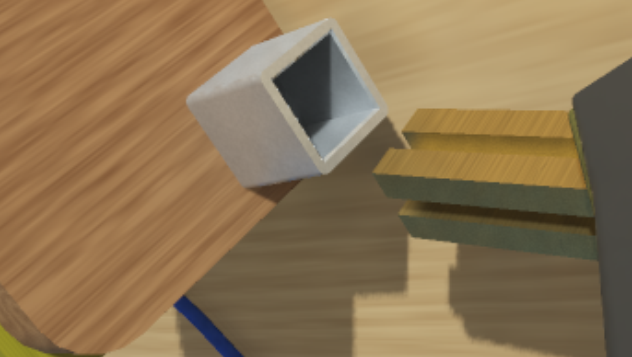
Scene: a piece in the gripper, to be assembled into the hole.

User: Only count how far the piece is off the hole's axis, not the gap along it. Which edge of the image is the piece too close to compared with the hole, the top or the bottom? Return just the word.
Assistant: bottom

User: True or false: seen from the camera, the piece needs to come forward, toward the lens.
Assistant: True

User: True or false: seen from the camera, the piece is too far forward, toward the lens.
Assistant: False

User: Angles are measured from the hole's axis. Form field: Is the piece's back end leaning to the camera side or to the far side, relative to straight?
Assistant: The back end leans 4° to the far side.

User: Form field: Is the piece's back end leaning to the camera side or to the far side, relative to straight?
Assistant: The back end leans 4° to the far side.

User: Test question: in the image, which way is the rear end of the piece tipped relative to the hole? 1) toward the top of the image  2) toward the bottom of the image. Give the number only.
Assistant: 2

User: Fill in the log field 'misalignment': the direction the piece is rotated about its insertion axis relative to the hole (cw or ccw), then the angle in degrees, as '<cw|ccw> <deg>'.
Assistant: ccw 9

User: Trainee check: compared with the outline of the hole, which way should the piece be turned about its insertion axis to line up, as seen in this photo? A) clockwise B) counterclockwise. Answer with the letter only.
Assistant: A
